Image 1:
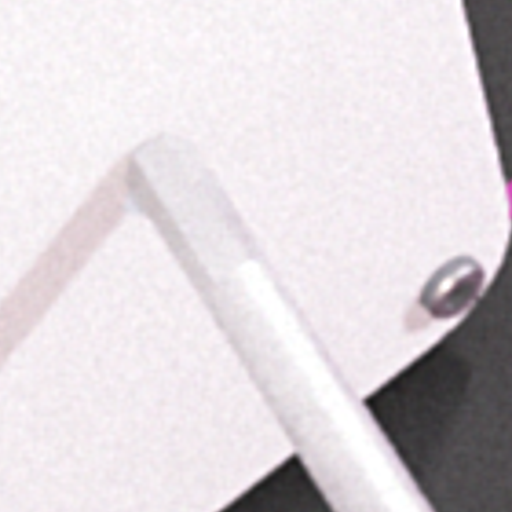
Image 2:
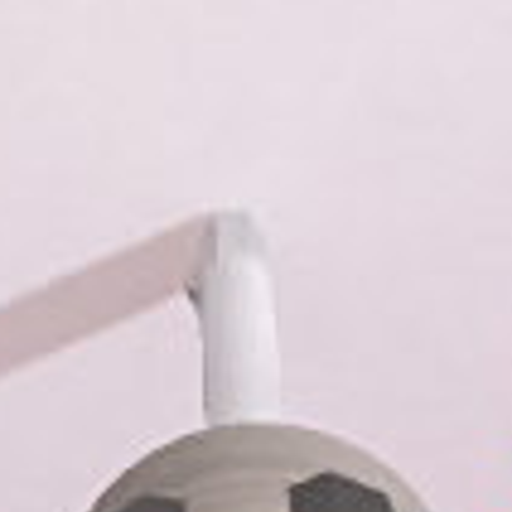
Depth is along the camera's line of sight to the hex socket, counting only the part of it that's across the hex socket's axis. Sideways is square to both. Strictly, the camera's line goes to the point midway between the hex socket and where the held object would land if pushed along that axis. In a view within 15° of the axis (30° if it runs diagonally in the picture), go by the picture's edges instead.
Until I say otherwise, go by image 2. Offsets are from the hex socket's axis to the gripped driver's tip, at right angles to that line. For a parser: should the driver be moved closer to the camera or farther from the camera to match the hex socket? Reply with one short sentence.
It should be moved farther from the camera.
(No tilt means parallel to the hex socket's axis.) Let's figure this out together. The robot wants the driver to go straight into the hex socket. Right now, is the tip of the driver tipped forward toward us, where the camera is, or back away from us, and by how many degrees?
Back away from us, 6 degrees.
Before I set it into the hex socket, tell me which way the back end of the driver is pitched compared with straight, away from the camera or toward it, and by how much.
Toward the camera by 6°
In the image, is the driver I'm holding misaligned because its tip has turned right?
Yes
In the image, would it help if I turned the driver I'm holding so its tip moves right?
No
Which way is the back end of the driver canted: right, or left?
It's canted left.
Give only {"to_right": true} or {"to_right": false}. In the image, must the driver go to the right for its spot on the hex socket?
{"to_right": false}
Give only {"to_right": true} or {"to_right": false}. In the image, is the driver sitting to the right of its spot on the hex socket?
{"to_right": true}
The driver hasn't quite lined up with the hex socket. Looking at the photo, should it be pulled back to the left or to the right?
It should be pulled back to the left.
